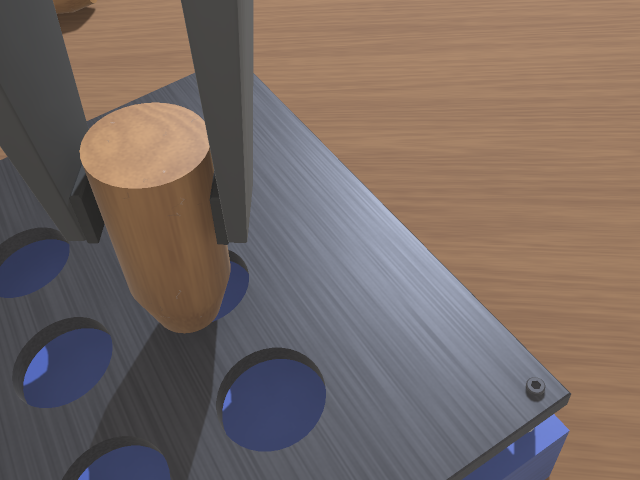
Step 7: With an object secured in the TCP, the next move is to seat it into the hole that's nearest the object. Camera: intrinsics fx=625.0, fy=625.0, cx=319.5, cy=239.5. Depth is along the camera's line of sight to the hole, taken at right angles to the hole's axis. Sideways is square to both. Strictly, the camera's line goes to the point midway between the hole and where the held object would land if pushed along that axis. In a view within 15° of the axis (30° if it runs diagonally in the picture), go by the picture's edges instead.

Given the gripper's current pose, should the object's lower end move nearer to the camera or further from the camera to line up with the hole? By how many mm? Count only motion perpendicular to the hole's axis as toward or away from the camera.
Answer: Further, 7.7 mm
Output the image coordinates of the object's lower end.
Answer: [188, 305]
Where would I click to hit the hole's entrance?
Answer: [202, 284]
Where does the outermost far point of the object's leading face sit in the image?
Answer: [177, 282]
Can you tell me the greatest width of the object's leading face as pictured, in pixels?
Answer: 65 px
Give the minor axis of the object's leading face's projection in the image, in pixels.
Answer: 52 px
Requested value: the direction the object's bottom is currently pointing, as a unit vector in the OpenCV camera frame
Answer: [-0.02, 0.64, 0.77]
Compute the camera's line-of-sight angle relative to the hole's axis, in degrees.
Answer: 39.8°
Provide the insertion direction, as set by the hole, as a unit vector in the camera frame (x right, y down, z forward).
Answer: [0.13, 0.63, 0.76]
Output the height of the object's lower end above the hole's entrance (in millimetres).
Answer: 3.9 mm
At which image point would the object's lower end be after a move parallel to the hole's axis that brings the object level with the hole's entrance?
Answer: [192, 313]
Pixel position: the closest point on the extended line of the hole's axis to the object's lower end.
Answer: [198, 276]
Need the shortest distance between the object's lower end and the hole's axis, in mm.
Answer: 9.6 mm
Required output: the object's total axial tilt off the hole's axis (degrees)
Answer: 8.3°
